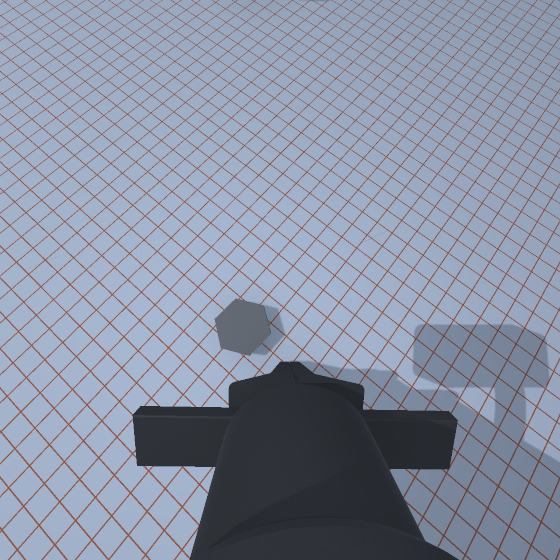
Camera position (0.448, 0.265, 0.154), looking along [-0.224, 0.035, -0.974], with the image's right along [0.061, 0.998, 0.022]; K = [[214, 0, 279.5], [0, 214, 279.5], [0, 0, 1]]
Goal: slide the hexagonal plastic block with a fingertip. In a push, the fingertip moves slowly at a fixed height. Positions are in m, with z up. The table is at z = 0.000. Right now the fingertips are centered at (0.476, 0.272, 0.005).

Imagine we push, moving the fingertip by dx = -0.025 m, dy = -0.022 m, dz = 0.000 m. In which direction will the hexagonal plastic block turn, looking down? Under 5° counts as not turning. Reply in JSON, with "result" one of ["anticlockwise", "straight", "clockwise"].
{"result": "straight"}
